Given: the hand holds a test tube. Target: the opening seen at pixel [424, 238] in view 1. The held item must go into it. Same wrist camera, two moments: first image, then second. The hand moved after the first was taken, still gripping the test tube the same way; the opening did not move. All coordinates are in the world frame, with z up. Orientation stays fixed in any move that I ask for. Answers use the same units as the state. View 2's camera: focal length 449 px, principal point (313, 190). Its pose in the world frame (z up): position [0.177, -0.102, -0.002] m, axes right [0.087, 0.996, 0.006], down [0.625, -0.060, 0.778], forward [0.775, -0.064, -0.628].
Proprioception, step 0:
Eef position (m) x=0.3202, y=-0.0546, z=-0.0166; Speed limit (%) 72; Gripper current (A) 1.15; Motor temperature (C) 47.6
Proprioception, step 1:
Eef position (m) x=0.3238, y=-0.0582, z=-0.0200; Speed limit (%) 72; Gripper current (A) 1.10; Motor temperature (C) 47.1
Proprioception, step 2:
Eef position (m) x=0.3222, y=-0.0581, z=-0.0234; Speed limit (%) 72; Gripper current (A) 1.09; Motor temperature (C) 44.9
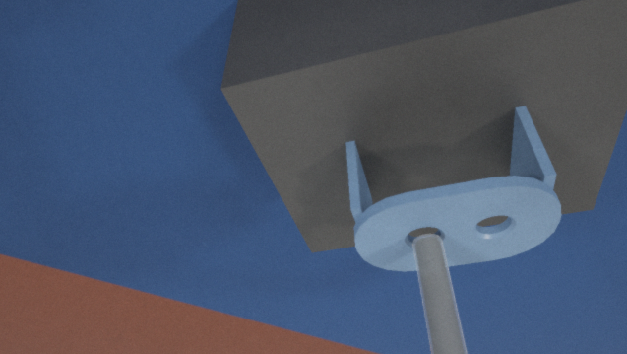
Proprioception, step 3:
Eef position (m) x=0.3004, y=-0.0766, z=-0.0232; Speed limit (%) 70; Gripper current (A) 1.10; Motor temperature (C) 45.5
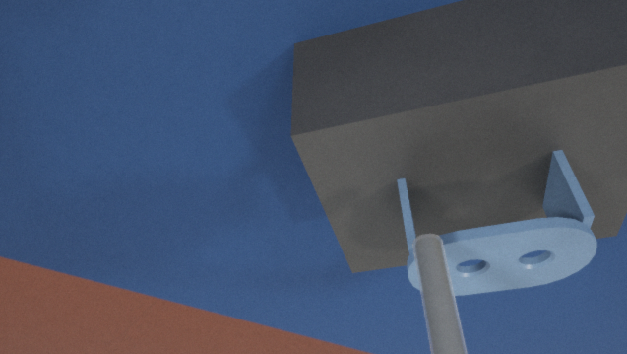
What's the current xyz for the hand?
x=0.3004, y=-0.0766, z=-0.0232
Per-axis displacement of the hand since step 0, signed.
x=-0.0198, y=-0.0220, z=-0.0066
